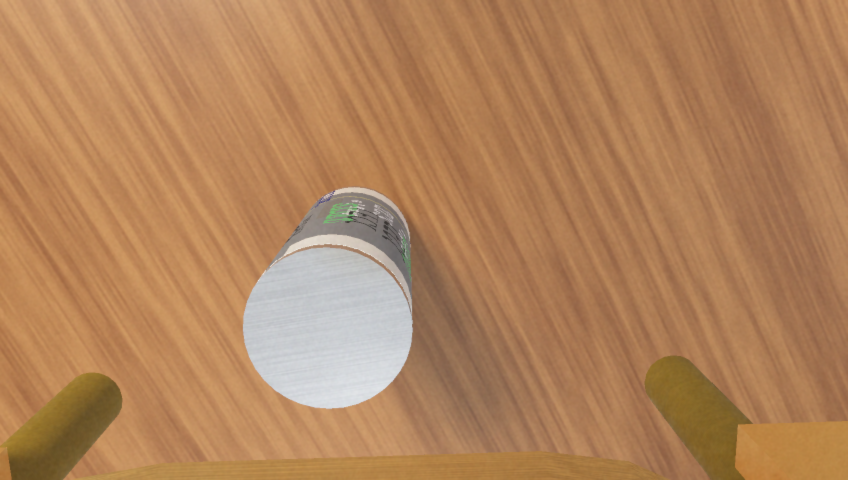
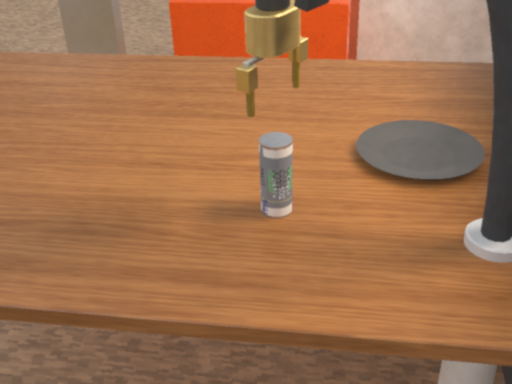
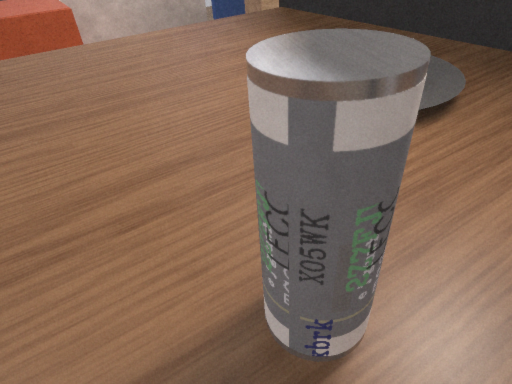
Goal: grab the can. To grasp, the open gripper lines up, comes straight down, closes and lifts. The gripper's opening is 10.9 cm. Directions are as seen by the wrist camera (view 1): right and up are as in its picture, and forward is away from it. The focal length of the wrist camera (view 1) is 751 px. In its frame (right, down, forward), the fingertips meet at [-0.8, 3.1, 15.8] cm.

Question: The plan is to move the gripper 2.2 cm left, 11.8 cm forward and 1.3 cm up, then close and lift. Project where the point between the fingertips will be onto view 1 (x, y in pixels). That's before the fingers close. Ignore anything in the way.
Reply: [343, 289]

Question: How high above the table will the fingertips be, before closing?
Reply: 9.3 cm

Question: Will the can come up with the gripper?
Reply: Yes.

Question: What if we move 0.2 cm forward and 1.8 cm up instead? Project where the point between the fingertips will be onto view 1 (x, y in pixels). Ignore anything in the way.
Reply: [385, 302]

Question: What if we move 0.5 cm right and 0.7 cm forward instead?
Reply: [409, 380]

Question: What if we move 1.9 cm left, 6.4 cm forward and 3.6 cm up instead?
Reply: [331, 222]

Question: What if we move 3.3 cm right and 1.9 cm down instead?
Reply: [544, 479]

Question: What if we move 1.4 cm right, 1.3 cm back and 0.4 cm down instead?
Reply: [453, 423]
